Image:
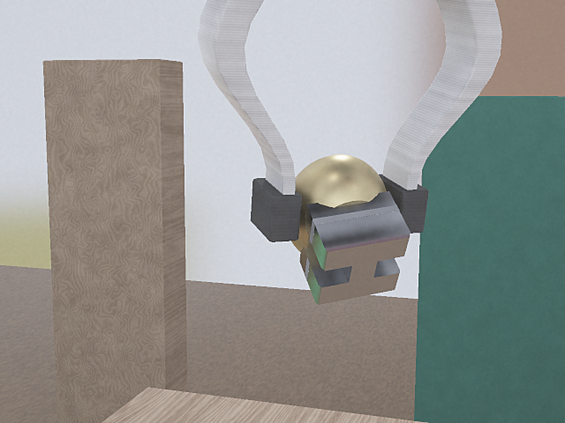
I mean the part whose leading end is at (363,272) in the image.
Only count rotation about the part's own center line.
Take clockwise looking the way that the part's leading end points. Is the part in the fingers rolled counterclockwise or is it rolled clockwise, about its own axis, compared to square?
Clockwise

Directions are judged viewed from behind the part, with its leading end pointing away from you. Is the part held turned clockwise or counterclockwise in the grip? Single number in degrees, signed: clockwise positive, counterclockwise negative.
9
